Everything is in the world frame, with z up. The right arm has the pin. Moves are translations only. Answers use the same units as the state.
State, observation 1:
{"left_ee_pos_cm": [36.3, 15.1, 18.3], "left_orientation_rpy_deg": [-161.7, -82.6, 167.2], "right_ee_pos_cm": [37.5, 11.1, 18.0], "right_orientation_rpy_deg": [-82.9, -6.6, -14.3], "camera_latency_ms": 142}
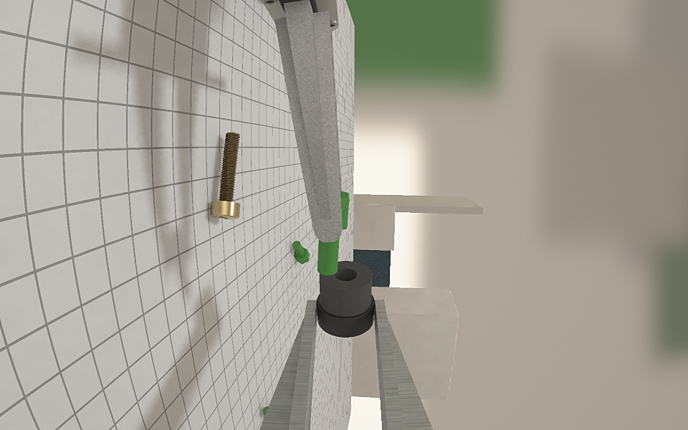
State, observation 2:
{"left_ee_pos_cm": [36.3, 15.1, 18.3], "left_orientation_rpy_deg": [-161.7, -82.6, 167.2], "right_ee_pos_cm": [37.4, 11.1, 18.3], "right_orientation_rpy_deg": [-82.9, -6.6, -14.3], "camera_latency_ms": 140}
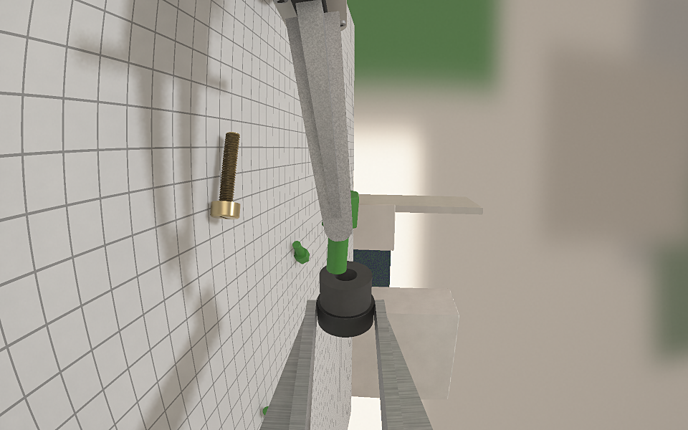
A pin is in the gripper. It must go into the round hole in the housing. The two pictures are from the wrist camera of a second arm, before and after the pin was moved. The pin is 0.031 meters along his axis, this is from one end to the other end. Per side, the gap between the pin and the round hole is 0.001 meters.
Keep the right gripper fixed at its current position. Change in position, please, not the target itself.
[0.0, 0.0, 0.0]
